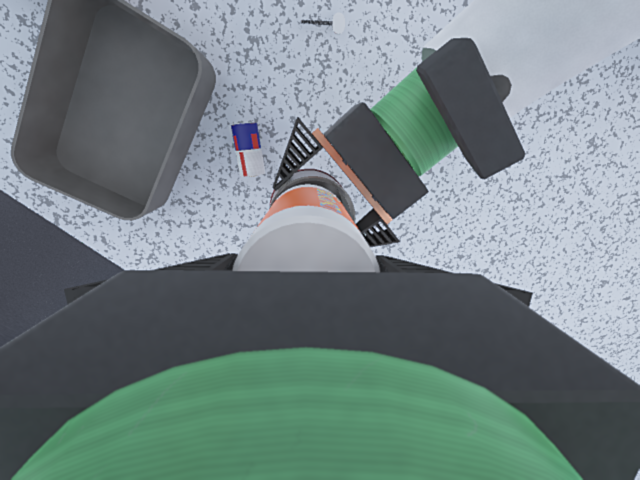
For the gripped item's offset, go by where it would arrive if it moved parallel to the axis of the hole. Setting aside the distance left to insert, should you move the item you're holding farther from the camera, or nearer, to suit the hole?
Farther

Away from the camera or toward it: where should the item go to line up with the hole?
Away from it

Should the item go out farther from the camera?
Yes

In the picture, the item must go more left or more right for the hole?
More right

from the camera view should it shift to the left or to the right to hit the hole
to the right

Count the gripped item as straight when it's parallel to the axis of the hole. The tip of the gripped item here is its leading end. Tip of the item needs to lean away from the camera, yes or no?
No

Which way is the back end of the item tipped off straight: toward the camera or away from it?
The back end is tipped toward the camera.

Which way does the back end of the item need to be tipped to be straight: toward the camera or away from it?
The back end needs to be tipped away from the camera.

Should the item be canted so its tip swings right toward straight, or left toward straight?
Left

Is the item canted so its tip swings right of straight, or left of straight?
Right

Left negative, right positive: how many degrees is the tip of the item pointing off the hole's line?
3°
